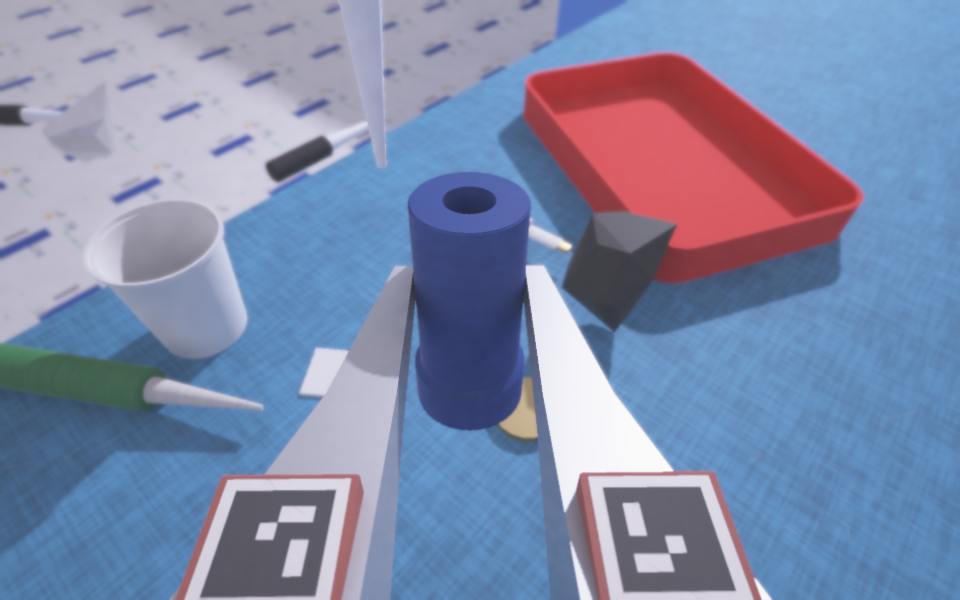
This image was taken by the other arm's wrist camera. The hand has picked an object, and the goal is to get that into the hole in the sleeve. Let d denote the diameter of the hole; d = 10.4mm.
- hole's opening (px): (469, 199)
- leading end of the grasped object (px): (381, 165)
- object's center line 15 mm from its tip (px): (371, 85)
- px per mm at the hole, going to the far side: 2.7
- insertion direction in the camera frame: [-0.01, 0.76, 0.65]
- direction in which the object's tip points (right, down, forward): [0.00, 0.73, 0.68]
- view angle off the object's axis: 61°
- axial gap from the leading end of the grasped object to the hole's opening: 5.3 mm
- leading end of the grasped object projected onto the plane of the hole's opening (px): (384, 191)
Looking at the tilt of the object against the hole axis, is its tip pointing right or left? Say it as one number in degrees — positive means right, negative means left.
1
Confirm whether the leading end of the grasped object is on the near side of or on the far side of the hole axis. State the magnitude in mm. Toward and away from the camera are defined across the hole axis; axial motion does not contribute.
4.7 mm to the far side
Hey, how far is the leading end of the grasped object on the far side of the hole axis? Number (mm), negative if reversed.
4.7
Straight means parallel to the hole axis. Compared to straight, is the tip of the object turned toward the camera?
No
